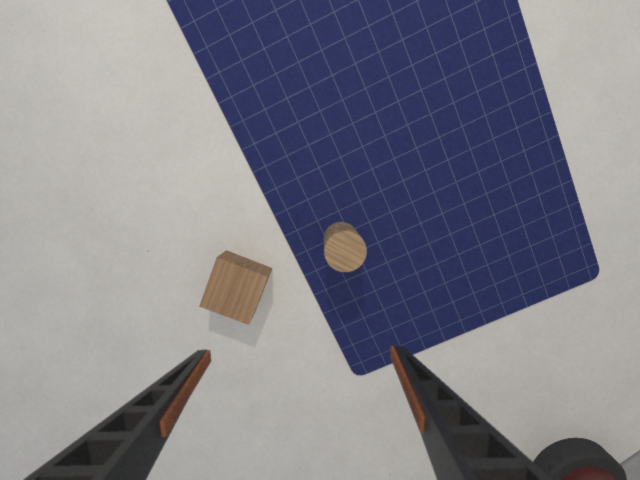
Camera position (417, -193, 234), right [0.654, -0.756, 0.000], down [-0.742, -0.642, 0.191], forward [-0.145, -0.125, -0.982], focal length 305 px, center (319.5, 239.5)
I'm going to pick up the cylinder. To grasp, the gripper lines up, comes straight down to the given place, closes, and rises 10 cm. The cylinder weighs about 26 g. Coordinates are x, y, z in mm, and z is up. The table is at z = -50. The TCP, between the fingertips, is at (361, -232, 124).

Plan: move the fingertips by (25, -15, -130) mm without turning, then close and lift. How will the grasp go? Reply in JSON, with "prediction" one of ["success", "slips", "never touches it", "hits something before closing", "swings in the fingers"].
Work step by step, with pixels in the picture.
Open fingertips: (301, 254) and (389, 252)
Their height above the table: 44 mm
Way in: clear.
The fingers overlap it by 8 mm from their tips.
Width at the pads: 32 mm
Once gripped, the pads press on it about 5° from head-on.
Weight: about 26 g
Center of mass: (343, 244), 3 mm horizontally from the middle of where it's gripped
The pads can hold that.
Answer: {"prediction": "success"}
